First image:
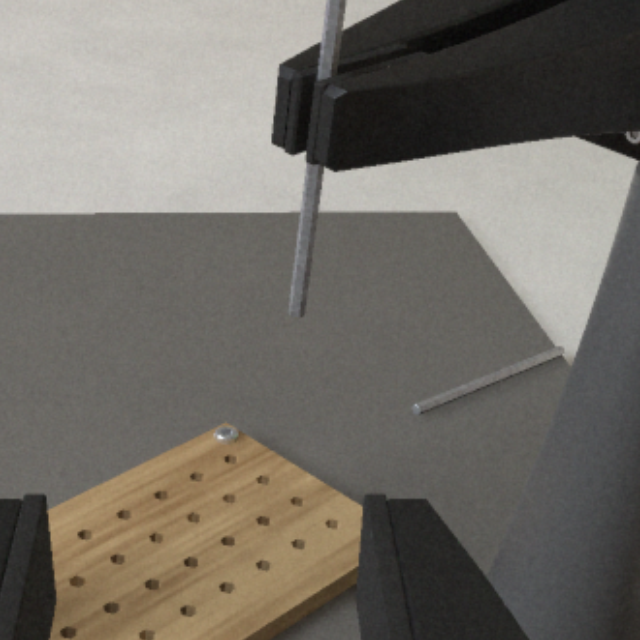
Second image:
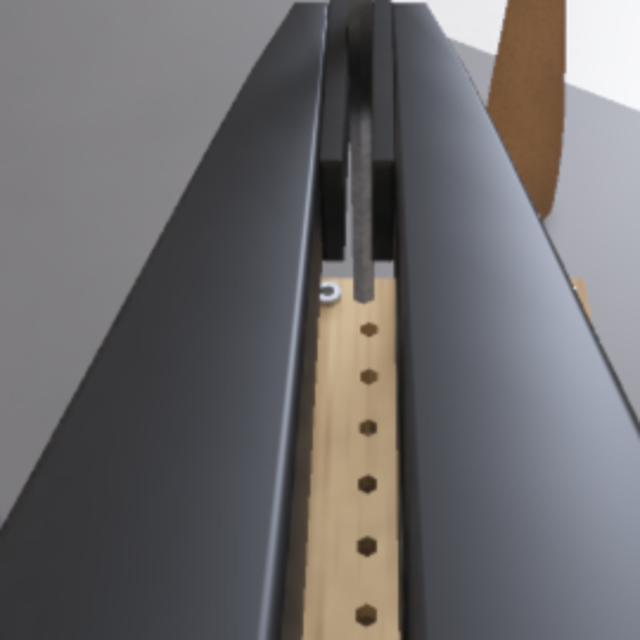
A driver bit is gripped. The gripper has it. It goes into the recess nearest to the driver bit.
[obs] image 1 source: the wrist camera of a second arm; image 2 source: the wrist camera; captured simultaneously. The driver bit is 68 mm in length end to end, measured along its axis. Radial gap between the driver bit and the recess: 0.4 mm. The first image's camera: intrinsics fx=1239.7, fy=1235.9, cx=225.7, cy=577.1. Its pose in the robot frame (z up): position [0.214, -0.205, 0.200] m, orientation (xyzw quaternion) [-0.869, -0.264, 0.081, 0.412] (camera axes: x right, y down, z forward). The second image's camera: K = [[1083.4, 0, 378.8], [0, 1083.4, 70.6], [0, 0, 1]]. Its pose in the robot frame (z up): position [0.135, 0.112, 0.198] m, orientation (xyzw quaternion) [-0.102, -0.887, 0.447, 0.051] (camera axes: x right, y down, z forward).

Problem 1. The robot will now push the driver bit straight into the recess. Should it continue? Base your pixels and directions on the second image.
Yes. It's lined up and straight, so slide it straight in.
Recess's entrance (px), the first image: (264, 565)
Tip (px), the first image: (296, 314)
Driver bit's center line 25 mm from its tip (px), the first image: (310, 200)
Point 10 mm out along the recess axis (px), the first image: (268, 533)
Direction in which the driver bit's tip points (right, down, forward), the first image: [-0.08, 0.76, 0.65]
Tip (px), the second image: (363, 296)
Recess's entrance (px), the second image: (367, 546)
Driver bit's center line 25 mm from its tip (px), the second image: (362, 170)
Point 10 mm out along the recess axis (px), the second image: (366, 516)
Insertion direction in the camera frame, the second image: [0.00, 0.80, 0.60]
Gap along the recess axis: 69 mm
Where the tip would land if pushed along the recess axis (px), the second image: (367, 546)
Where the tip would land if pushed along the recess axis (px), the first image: (264, 565)
